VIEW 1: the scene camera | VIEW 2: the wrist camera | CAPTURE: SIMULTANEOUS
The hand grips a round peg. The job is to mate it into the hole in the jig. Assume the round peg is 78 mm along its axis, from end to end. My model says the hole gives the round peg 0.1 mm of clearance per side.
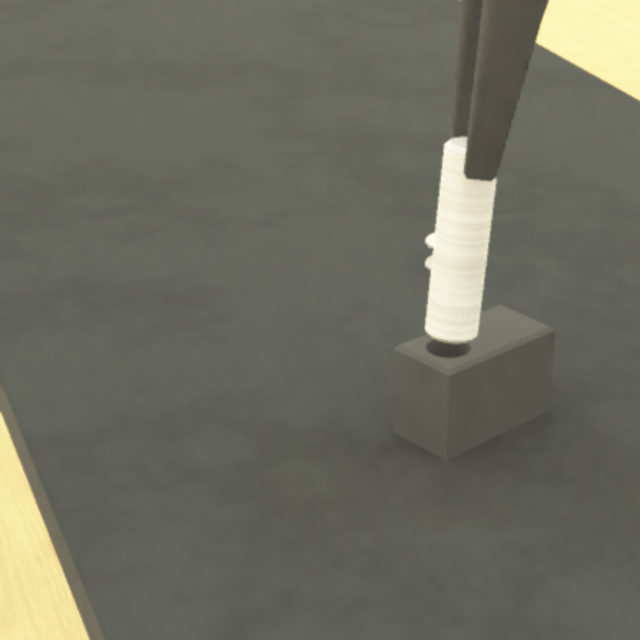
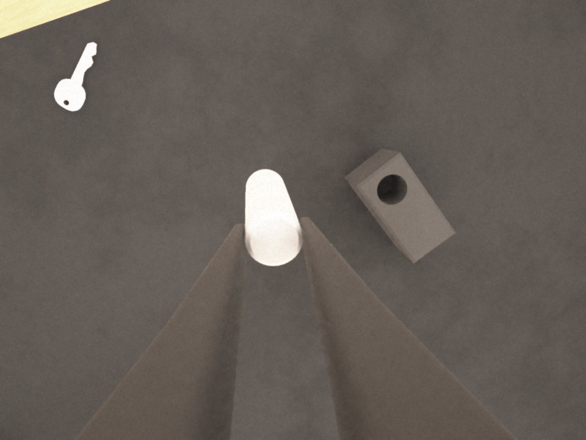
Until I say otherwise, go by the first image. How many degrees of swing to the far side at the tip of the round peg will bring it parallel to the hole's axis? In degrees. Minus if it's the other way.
4
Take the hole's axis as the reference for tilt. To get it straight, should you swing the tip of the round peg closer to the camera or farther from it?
farther
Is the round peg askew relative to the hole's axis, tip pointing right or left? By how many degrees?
4 deg left
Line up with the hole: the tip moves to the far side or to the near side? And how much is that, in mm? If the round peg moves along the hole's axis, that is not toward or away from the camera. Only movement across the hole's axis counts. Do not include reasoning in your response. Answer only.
86 mm to the far side
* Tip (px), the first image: x=450, y=335
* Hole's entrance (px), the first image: x=448, y=347
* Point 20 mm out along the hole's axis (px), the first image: x=449, y=308
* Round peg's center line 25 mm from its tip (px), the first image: x=457, y=275
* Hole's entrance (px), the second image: x=392, y=189
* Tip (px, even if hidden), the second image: x=265, y=187
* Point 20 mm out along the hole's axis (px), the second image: x=401, y=195
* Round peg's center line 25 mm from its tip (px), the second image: x=267, y=200
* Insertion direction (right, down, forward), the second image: [-0.05, -0.24, 0.97]
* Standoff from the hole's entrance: 48 mm
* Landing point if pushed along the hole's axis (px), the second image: x=266, y=176
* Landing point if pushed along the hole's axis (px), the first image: x=447, y=440
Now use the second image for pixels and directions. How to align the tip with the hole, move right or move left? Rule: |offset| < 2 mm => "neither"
Right
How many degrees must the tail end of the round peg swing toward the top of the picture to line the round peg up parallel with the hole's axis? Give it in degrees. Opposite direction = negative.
5
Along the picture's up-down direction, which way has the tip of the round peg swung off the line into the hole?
Upward
